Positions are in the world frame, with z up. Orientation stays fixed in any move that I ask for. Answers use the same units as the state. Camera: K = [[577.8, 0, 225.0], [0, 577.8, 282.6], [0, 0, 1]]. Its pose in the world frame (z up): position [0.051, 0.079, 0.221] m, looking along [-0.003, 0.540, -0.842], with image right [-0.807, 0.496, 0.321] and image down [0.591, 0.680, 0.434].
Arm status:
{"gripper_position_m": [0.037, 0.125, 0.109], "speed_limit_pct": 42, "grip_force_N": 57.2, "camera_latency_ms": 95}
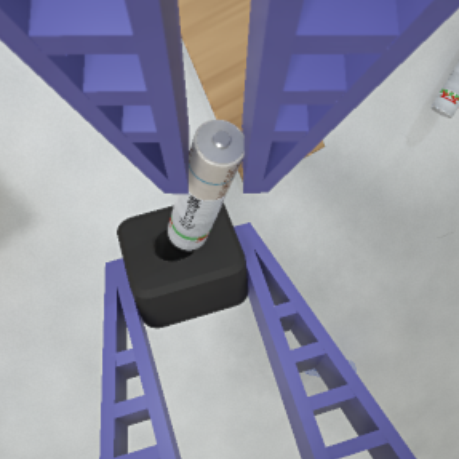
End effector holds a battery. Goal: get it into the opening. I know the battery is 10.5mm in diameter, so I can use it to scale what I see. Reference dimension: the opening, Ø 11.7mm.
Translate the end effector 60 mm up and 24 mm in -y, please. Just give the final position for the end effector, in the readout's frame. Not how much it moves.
[0.037, 0.101, 0.169]
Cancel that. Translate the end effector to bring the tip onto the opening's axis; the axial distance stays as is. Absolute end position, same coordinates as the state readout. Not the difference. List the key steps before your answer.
Now at [0.037, 0.125, 0.109]
Move by [0.003, -0.002, -0.001]
x: 0.037 + 0.003 = 0.040
y: 0.125 - 0.002 = 0.123
z: 0.109 - 0.001 = 0.108
Answer: [0.040, 0.123, 0.108]
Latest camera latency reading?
95 ms
